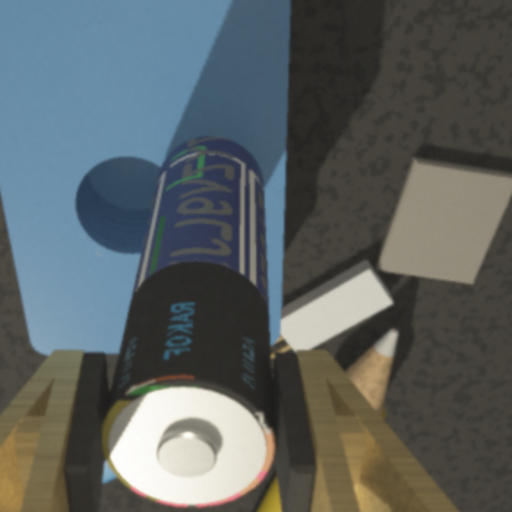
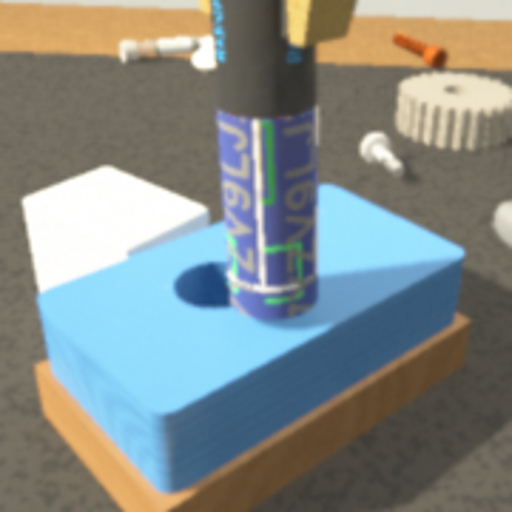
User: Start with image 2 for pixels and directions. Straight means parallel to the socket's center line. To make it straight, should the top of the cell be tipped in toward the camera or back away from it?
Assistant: It should be tipped 3 degrees in toward the camera.
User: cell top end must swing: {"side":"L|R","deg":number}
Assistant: {"side":"R","deg":2}
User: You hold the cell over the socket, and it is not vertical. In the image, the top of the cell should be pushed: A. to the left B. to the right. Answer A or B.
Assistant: B
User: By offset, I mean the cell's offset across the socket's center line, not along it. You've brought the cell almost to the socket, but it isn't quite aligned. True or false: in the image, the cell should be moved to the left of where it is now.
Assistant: True
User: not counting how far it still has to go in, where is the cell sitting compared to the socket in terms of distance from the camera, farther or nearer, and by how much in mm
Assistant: nearer, 9.1 mm
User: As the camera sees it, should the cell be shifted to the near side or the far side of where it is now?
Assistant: the far side
